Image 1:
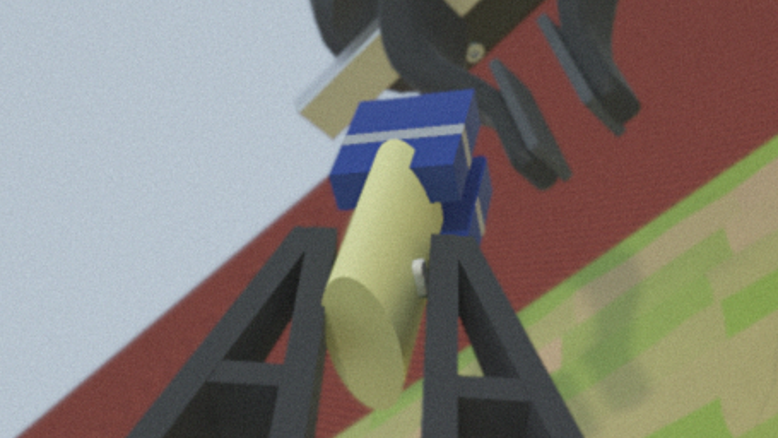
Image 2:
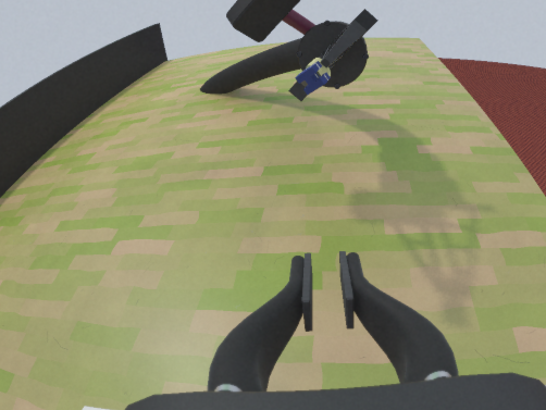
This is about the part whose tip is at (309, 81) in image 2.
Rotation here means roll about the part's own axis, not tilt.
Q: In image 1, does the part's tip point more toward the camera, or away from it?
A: Away

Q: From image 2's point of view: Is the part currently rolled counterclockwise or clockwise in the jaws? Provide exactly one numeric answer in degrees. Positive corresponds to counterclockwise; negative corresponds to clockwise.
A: -15
